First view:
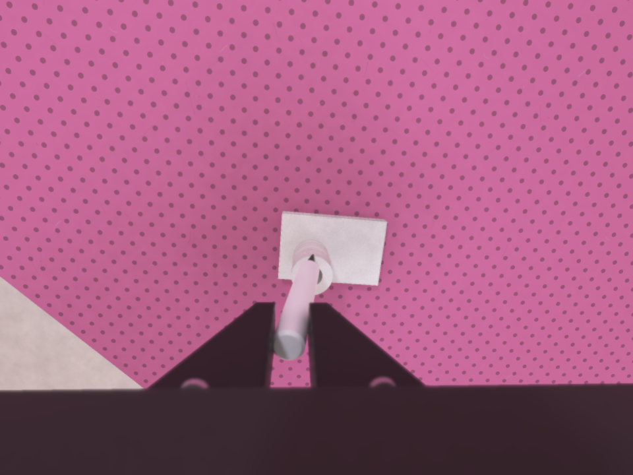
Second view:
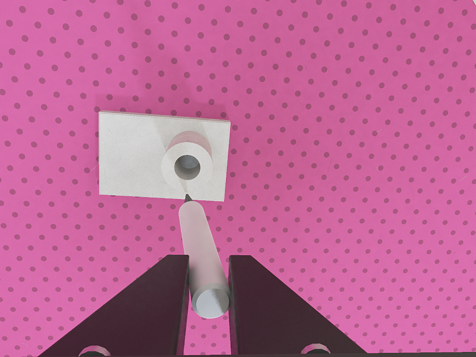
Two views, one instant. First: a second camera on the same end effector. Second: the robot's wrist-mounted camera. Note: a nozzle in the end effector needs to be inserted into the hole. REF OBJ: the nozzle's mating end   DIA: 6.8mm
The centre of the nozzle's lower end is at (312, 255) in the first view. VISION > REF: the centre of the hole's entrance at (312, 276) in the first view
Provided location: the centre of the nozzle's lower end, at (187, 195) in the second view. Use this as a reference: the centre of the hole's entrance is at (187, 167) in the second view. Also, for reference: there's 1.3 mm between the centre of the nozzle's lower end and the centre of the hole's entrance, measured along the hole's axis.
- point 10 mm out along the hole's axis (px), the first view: (312, 283)
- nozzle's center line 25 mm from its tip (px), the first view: (308, 271)
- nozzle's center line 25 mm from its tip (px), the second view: (191, 214)
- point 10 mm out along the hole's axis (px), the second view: (186, 173)
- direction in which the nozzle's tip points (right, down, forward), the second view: [-0.20, -0.27, 0.94]
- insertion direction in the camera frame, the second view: [-0.09, -0.26, 0.96]
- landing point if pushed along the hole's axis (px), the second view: (187, 194)
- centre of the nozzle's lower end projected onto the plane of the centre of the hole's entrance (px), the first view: (312, 254)
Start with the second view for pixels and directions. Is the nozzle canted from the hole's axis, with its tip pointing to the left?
yes
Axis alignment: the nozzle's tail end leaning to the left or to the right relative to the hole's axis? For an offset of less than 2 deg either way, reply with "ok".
right
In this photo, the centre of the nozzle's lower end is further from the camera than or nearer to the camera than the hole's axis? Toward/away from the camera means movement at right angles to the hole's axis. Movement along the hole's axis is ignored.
further
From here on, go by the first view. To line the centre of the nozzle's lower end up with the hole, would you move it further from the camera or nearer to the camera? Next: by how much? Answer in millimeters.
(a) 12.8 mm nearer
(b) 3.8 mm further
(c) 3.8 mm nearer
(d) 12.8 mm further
d
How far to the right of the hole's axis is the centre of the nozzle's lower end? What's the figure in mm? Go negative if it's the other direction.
1.3
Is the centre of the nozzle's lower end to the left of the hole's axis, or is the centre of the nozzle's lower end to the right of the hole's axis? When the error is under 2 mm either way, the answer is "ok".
ok
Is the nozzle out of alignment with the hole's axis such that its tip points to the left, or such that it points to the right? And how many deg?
6.3 deg right
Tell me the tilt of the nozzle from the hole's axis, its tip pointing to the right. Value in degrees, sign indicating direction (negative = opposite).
6.3
